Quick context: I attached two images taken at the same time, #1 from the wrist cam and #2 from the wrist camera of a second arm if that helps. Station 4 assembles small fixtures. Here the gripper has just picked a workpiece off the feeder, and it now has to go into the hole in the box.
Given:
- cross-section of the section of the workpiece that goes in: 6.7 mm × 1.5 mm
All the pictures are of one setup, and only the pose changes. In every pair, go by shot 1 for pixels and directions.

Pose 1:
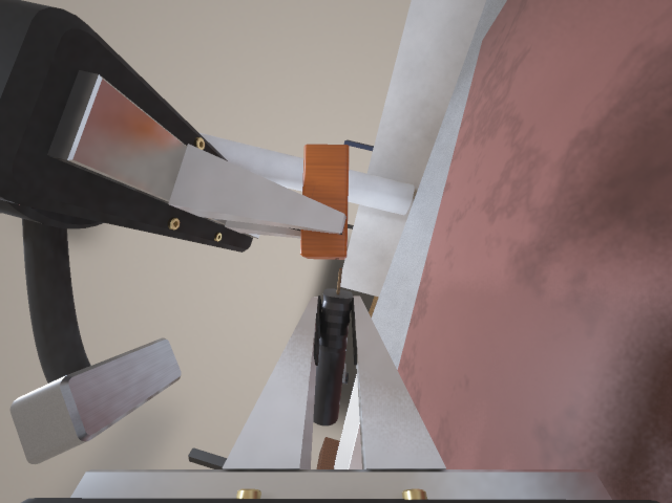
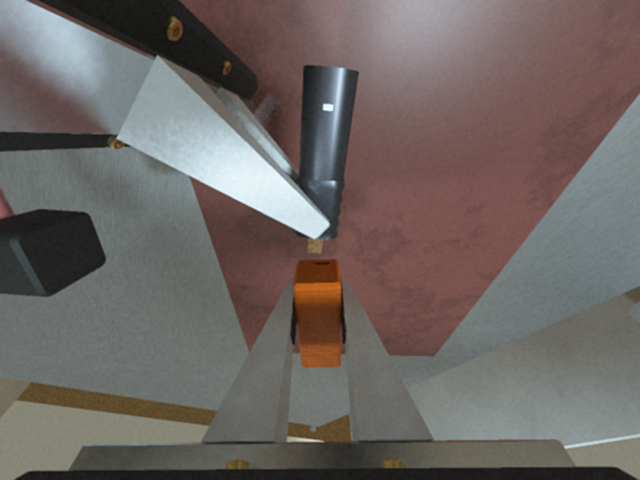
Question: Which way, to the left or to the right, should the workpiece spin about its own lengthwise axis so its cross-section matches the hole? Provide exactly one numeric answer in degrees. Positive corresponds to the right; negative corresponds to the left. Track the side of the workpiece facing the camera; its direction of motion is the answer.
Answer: 0

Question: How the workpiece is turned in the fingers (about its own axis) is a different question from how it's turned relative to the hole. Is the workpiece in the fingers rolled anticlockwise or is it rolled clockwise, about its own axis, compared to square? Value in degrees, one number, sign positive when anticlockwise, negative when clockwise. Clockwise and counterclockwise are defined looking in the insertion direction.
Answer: 1

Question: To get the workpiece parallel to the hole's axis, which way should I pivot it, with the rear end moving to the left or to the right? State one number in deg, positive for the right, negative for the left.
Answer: 5

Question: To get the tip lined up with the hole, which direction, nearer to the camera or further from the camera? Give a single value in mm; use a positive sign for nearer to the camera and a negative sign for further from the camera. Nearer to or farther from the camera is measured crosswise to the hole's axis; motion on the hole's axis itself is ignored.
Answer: -4

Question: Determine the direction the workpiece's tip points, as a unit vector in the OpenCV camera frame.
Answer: [0.11, -0.99, -0.04]

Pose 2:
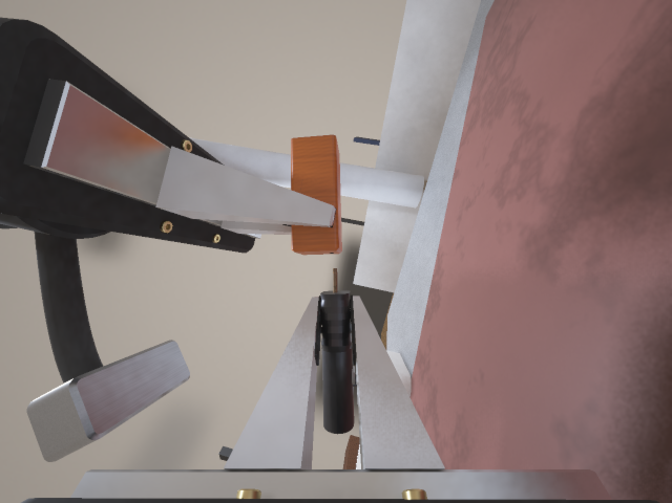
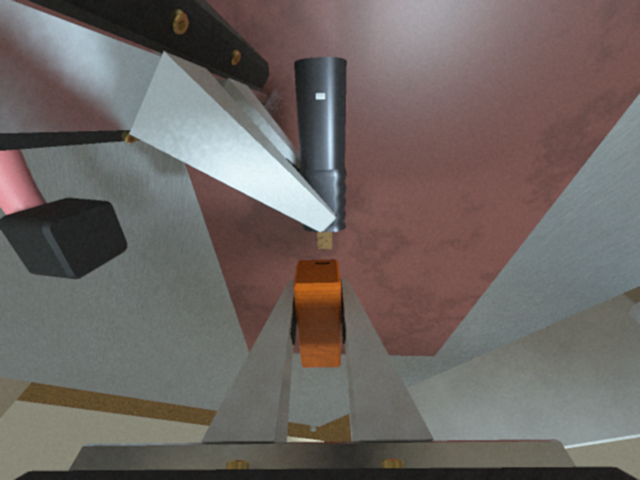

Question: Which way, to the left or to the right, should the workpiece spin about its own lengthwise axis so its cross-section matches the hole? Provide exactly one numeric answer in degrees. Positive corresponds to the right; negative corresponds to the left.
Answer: -1

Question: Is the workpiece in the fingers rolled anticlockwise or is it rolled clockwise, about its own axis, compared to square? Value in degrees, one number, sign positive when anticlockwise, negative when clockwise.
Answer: 3

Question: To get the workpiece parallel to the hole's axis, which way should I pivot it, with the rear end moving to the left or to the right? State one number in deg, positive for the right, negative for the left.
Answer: 0

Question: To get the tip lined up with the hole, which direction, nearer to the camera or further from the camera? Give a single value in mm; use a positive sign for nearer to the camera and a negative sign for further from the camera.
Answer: 1

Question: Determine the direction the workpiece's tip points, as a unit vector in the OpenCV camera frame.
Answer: [-0.03, -1.00, 0.08]

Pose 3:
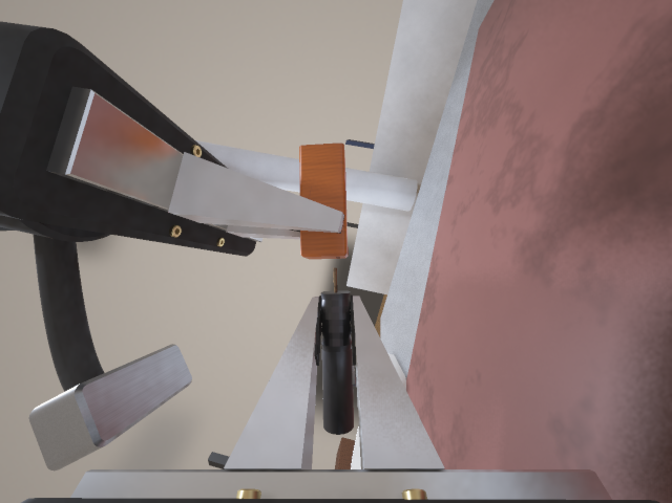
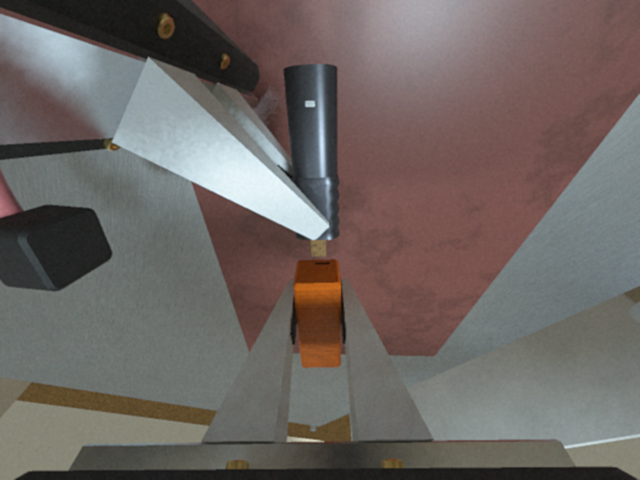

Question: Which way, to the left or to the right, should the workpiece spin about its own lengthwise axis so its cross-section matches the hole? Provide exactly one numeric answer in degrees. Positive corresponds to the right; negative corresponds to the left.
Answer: -2

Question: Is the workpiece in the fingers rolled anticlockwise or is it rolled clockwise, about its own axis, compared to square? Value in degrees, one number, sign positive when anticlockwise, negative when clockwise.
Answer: 0

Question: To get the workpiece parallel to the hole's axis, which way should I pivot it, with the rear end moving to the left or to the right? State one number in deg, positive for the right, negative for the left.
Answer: 0

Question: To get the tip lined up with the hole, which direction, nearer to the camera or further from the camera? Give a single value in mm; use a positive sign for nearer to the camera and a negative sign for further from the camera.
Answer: -1

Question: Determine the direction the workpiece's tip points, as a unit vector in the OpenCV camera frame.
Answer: [-0.02, -1.00, 0.09]

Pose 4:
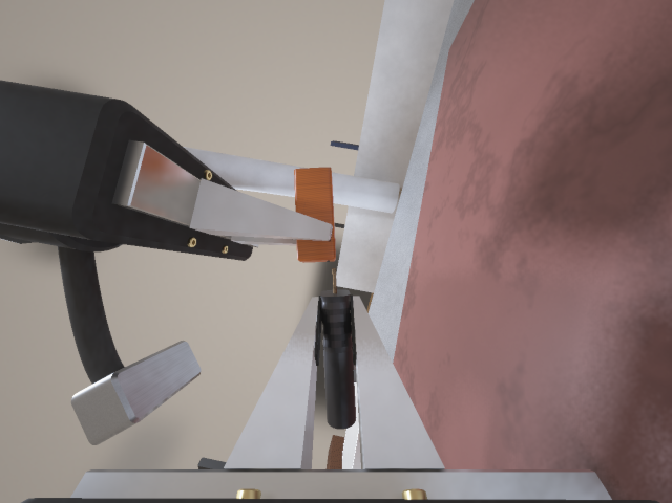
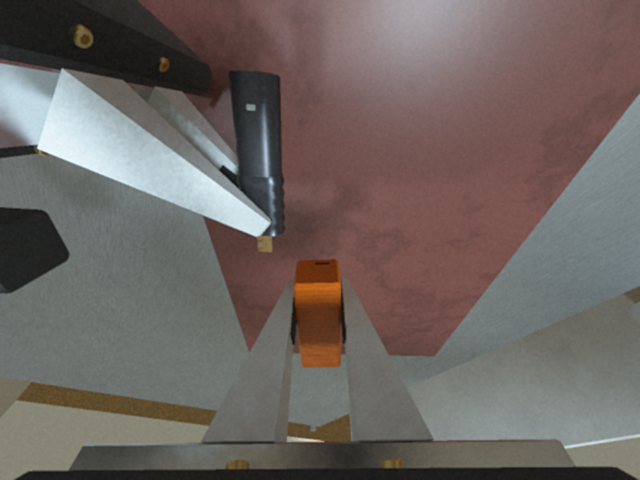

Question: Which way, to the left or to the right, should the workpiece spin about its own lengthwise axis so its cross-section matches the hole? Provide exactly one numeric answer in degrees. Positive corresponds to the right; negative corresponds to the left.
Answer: -3

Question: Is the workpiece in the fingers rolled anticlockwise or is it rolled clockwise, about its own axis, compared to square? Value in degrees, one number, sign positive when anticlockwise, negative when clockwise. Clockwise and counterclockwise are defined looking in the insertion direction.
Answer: -3

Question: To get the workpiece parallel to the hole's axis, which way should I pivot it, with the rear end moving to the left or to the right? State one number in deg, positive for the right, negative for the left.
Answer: 0

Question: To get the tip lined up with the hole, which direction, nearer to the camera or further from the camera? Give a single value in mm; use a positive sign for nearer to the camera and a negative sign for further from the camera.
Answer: -26

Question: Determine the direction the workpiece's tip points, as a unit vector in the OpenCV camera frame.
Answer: [-0.05, -1.00, 0.00]

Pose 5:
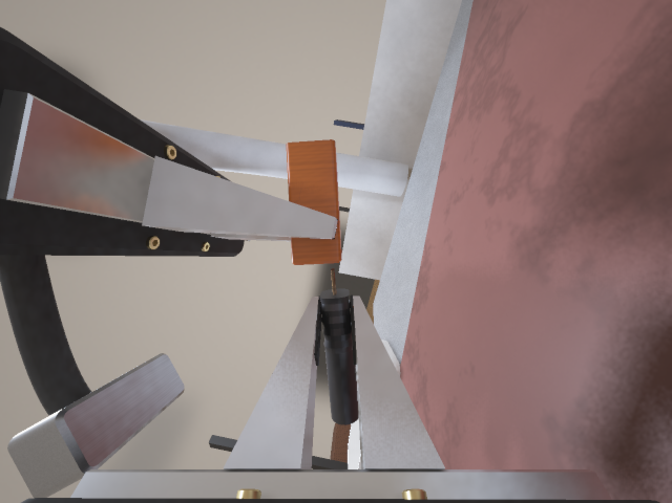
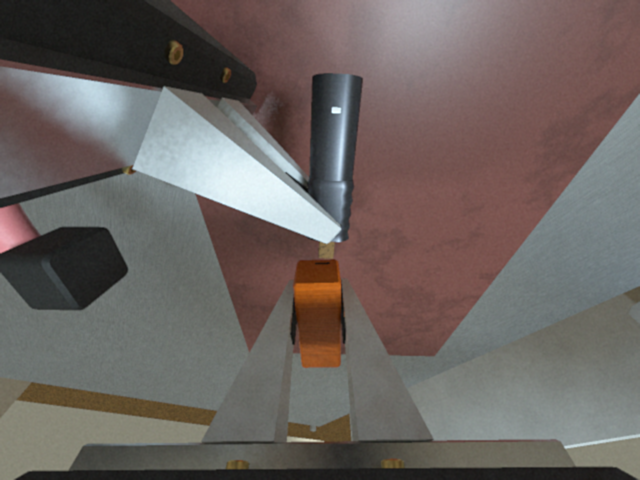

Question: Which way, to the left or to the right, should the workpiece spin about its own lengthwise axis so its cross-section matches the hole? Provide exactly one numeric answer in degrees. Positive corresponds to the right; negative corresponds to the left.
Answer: 0

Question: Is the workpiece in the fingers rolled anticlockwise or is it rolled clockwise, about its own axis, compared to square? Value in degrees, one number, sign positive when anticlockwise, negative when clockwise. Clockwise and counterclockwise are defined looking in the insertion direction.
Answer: 0

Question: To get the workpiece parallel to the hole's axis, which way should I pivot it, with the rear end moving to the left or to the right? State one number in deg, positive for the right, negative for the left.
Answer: -2

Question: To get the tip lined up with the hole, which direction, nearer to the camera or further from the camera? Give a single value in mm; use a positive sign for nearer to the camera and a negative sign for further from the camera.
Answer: 2

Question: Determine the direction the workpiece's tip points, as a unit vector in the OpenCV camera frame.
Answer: [-0.09, -0.99, -0.06]
